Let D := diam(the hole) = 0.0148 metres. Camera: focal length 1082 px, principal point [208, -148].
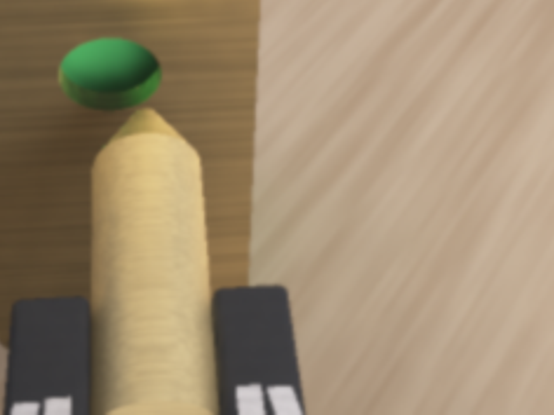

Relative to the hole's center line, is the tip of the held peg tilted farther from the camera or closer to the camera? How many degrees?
2.5° closer
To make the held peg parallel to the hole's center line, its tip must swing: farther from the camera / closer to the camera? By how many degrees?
2.5° farther
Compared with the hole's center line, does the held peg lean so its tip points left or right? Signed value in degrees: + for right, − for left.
-0.1
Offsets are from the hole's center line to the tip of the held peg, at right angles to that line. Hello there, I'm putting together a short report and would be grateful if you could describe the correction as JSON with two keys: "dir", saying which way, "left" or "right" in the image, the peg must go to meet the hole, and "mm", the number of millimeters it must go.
{"dir": "left", "mm": 4.8}
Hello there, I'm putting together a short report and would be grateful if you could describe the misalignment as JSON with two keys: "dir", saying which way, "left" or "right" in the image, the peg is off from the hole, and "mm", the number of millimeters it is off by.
{"dir": "right", "mm": 4.8}
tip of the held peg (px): [145, 116]
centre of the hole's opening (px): [110, 75]
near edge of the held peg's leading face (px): [145, 108]
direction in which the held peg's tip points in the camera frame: [-0.07, -0.60, 0.79]
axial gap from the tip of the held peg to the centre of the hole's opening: 7.1 mm
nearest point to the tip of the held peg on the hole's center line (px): [110, 113]
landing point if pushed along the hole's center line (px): [143, 78]
